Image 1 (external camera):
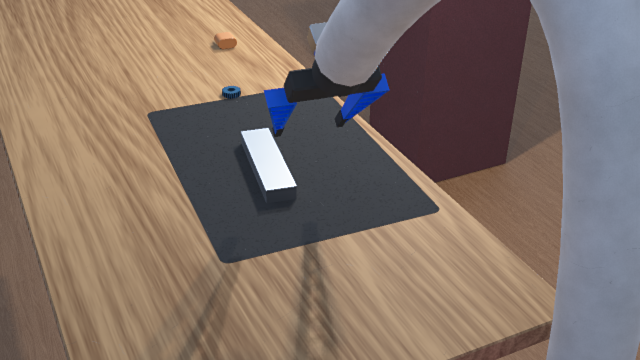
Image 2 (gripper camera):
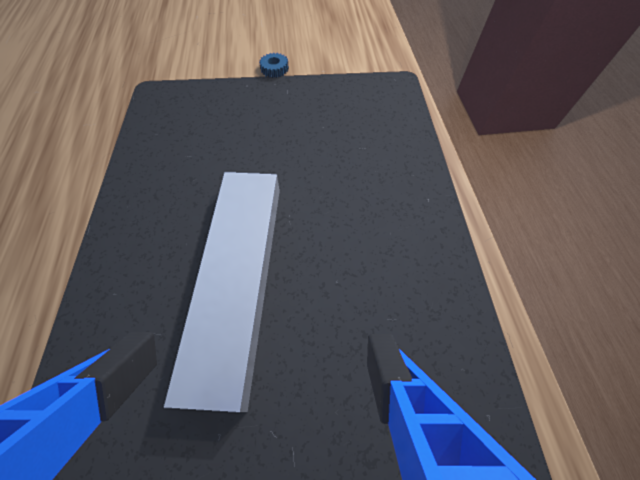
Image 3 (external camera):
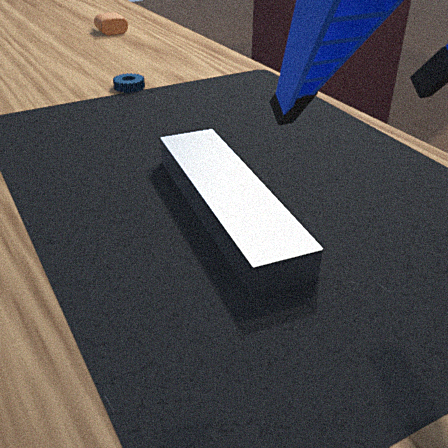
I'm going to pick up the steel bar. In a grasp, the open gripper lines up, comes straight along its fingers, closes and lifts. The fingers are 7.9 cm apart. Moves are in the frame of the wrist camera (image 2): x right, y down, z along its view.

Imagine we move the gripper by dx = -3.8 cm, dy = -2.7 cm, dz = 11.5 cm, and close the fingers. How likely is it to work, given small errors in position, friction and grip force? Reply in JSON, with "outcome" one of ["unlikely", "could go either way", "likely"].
{"outcome": "likely"}

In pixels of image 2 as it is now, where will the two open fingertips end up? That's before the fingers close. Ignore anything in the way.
(185, 259) and (292, 259)

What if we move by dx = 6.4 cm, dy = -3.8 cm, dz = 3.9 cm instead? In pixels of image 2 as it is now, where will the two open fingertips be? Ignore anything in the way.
(325, 246) and (484, 247)

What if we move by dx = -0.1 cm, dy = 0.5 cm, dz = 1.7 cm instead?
(174, 347) and (359, 348)

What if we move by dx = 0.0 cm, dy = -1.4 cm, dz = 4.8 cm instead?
(203, 291) and (353, 293)
